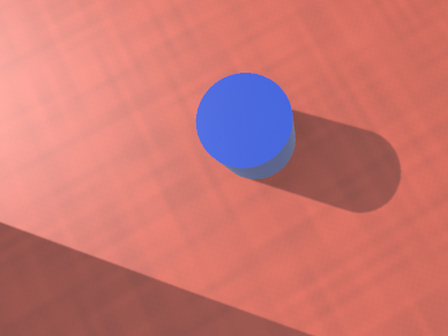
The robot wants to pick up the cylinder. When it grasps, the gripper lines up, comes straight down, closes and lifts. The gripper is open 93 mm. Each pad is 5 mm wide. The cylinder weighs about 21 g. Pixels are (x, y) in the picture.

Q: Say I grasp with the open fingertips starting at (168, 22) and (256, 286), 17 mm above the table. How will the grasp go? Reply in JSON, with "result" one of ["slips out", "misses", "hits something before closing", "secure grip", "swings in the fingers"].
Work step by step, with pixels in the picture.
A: Way in: clear.
The fingers overlap it by 21 mm from their tips.
They meet a corner or a slope.
That's too steep for friction to hold.
Answer: {"result": "slips out"}
